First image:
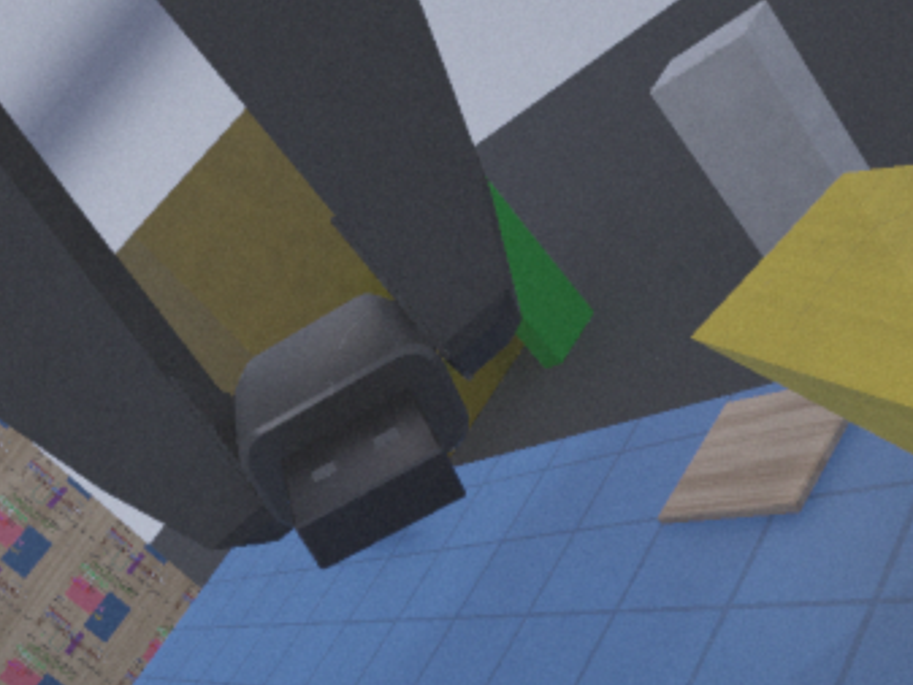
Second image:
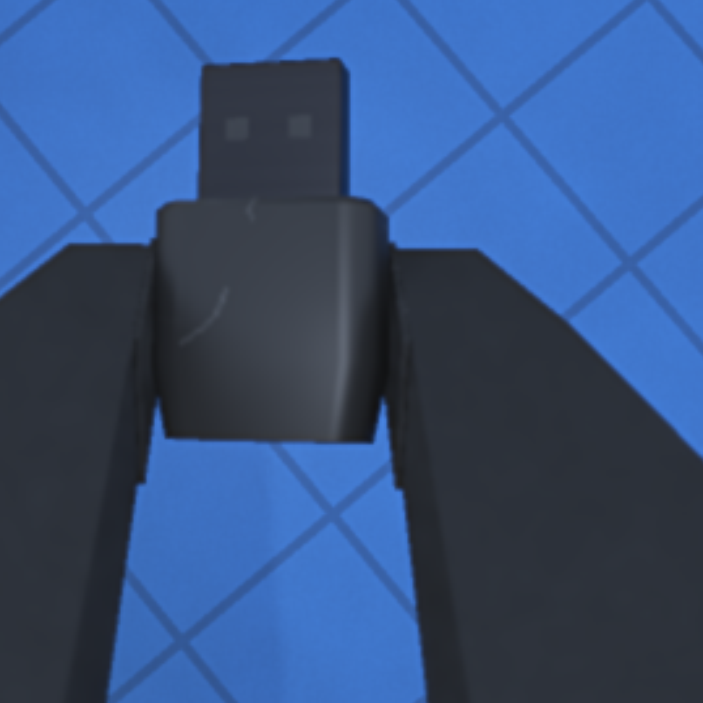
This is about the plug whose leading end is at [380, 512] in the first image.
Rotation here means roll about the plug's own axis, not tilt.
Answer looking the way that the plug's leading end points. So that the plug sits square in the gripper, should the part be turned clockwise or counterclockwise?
clockwise
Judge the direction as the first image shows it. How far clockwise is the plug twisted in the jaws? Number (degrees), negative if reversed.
14
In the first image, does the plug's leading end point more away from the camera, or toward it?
toward
